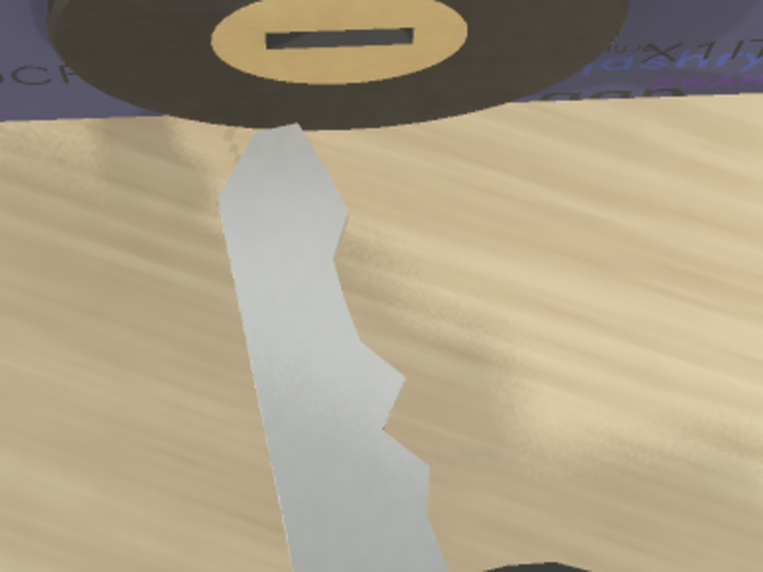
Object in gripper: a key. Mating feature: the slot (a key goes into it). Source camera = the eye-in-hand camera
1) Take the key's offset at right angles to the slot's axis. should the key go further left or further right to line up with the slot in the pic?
further right

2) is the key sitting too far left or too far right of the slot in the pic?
too far left

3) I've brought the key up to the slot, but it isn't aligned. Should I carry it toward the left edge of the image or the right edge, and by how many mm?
The right edge, 3.5 mm

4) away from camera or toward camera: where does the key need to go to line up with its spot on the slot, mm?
toward camera, 2.7 mm

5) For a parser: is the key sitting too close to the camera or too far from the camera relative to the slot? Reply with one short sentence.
It is too far from the camera.

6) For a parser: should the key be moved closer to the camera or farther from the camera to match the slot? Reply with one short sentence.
It should be moved closer to the camera.

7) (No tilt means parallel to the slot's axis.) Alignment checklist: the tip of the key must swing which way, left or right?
right
